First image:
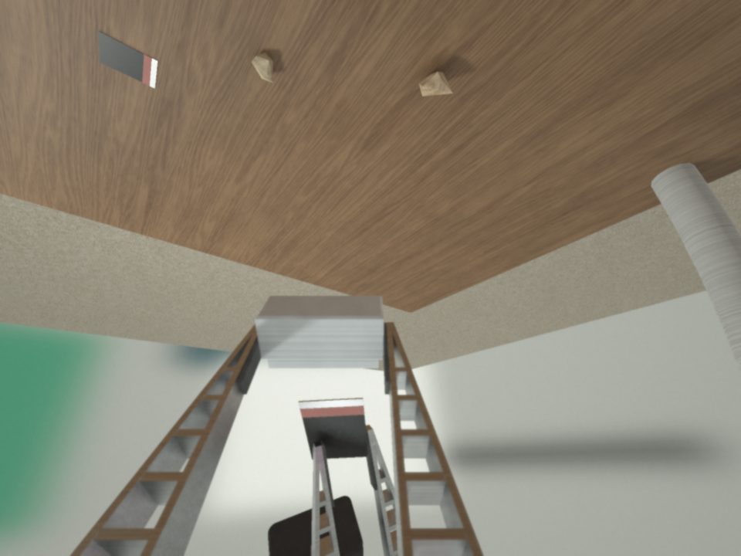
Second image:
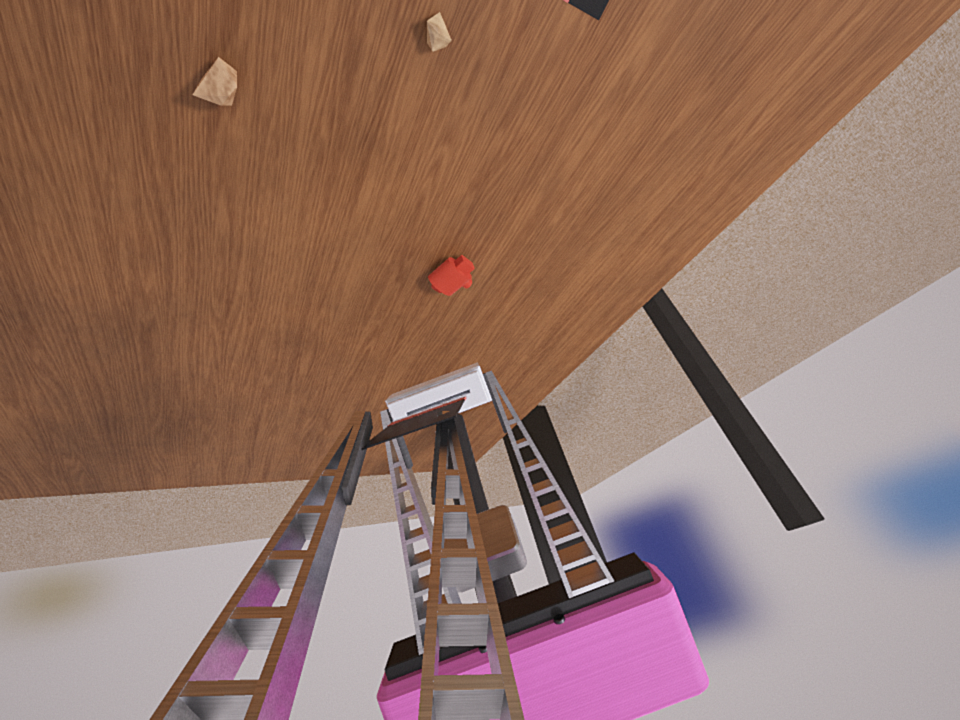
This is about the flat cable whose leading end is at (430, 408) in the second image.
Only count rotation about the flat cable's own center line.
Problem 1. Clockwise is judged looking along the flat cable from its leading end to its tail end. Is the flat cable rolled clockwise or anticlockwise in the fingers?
Clockwise
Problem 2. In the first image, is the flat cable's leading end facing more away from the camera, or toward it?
Toward
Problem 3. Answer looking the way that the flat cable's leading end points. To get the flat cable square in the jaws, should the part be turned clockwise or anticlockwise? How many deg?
Clockwise, 20°
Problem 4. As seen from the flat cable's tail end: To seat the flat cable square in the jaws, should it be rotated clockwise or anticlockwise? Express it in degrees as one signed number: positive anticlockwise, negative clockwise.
-20
